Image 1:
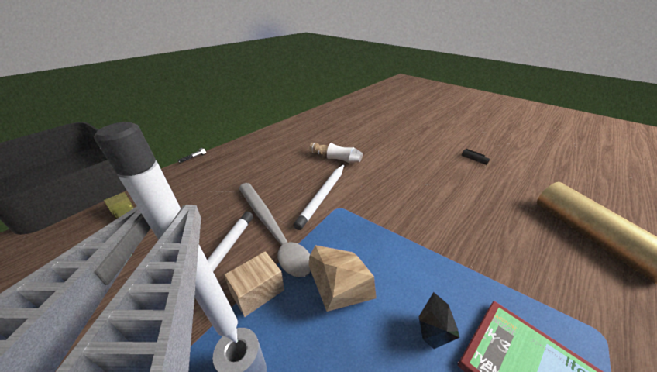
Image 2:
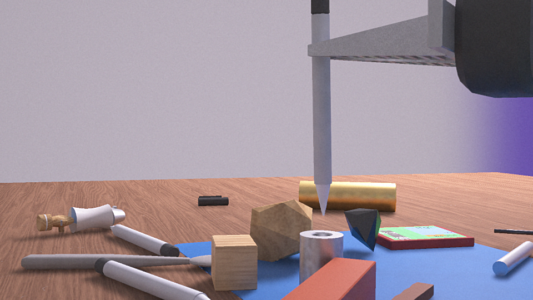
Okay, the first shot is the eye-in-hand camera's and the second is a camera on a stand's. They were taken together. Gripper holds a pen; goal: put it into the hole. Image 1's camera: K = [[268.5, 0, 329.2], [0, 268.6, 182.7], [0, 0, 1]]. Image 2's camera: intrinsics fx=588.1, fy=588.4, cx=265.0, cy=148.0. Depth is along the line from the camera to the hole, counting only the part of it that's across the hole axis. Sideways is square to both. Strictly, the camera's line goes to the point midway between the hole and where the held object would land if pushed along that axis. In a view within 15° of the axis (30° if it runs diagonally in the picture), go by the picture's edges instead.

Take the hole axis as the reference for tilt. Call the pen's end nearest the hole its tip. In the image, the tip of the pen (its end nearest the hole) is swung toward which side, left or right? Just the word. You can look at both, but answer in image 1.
right

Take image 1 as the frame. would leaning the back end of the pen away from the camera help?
no

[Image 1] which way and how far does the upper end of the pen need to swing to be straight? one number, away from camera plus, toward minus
-2°

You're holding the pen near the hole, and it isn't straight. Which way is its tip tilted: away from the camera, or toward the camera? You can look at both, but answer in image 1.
toward

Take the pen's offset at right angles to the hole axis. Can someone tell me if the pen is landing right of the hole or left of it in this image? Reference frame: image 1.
It's landing right of it.

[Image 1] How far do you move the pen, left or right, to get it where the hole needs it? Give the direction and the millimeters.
1.8 mm left
